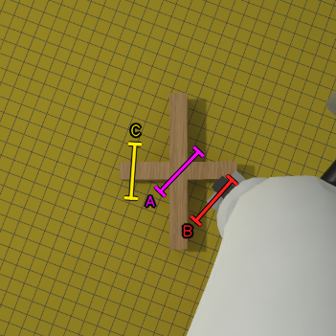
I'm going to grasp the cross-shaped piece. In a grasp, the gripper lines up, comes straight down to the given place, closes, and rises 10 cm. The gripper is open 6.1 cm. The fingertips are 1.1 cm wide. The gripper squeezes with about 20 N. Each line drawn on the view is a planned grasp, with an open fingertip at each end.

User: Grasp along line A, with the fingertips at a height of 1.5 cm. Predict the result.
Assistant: It's held firmly, and lifts cleanly.
